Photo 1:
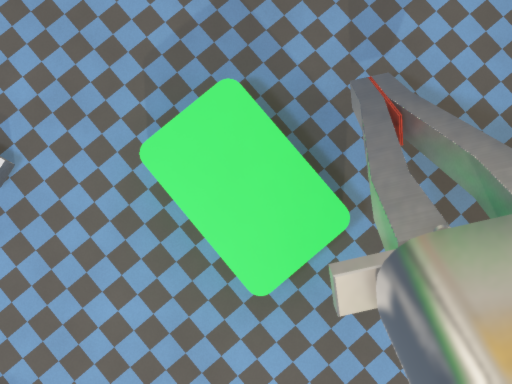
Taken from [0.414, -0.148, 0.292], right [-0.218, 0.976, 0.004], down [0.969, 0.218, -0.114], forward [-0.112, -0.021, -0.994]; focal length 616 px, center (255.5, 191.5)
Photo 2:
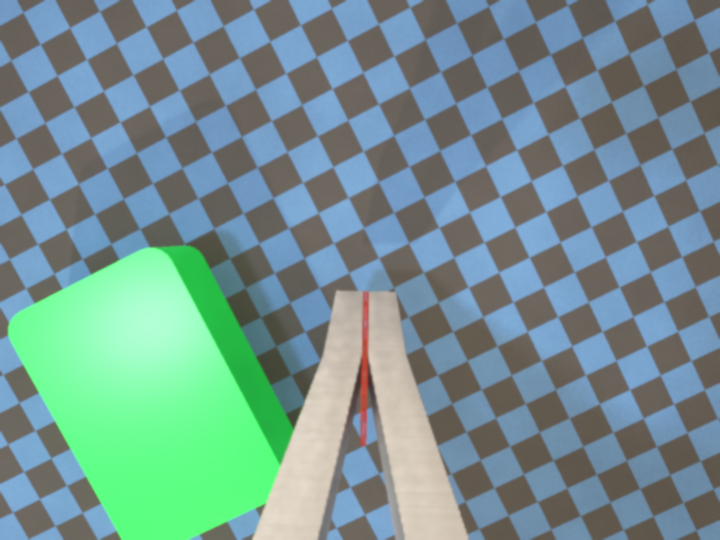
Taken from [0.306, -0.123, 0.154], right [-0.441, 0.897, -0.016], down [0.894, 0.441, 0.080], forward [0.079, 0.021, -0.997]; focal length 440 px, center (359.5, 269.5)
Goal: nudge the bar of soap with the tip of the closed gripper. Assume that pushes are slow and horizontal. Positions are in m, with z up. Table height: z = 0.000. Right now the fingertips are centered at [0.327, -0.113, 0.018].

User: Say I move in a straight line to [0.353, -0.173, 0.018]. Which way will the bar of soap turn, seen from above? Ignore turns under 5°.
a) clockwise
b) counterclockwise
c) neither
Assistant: b

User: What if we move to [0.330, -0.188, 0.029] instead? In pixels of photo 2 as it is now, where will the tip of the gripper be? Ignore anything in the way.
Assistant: [123, 206]

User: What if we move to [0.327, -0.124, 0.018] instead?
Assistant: [334, 291]
